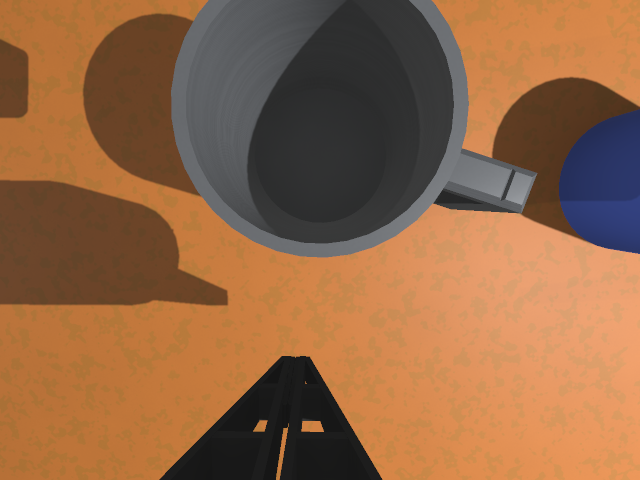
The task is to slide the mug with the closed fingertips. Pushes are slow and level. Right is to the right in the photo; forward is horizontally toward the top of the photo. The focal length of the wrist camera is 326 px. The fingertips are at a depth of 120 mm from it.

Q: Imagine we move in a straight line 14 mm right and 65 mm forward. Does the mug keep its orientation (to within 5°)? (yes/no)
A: yes
